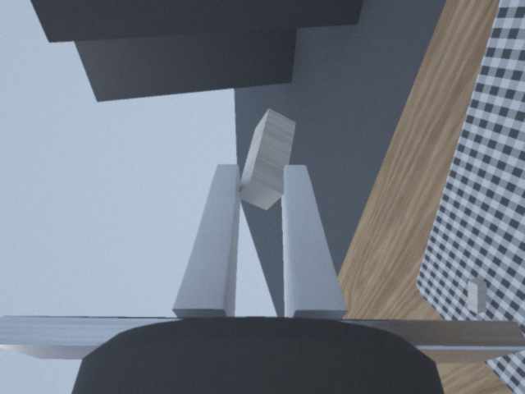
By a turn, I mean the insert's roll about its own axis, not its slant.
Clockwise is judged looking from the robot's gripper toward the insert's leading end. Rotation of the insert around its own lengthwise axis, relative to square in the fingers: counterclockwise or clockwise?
clockwise
